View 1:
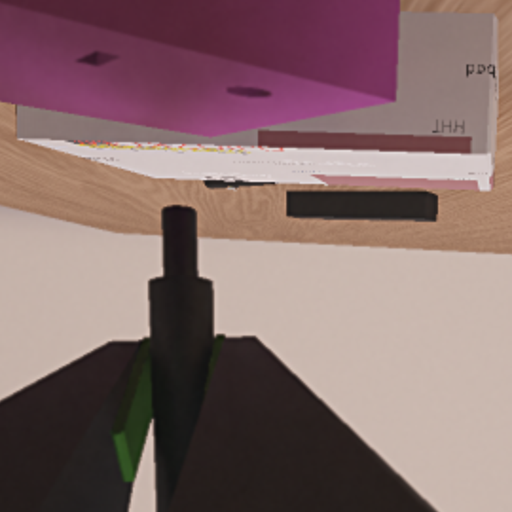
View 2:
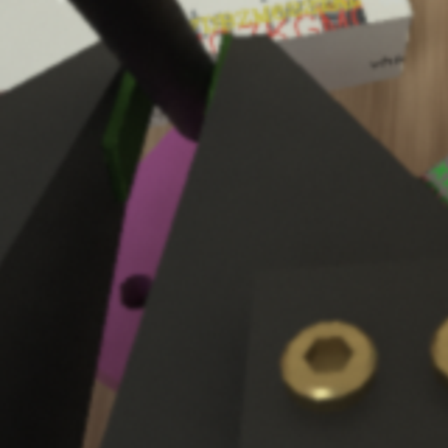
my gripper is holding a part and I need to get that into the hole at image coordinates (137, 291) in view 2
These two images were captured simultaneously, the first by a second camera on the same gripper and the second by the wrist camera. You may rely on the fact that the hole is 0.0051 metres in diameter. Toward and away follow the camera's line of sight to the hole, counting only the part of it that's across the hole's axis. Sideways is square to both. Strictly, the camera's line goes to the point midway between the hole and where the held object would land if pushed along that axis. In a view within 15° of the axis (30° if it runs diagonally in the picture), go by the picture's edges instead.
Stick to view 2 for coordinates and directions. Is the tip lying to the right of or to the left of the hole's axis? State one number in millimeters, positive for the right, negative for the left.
+16.3

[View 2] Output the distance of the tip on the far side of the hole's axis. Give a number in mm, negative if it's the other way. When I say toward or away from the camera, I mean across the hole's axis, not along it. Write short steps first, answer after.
View 2: tip at (217, 129), hole at (137, 291)
View 1: tip at (179, 210), hole at (249, 92)
Let g be the gap along the axis, d the offset away from view 2's camera, and s the offset to the right in view 2
s ≈ 16.3 mm
In view 2 it looks 14.5 mm out along the axis: 0.34 g + 0.93 d - 0.17 s = 14.5
In view 1 it looks 15.8 mm out along the axis: 0.98 g + 0.18 d + 0.08 s = 15.8
Solving: g = 12.2 mm, d = 14.1 mm
So: +14.1

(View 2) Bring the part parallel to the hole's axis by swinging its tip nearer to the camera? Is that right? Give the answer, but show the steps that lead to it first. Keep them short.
Tip at (217, 129)
30 mm back along its center line: (171, 64)
If it were straight, that would be at (194, 4)
The difference has a component of 47.3 px nearer to the camera
At about 7.79 px/mm, that's 47.3 / 7.79 = 6.1 mm
Its tail end leans asin(6.1 / 30) = 12° that way, so its tip points further from the camera
So: Yes

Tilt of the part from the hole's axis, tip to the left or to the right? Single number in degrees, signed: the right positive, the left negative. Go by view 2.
+8
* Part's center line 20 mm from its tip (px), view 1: (183, 357)
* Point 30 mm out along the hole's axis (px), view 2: (93, 208)
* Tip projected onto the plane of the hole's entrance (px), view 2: (224, 165)
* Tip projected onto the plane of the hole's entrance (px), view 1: (179, 117)
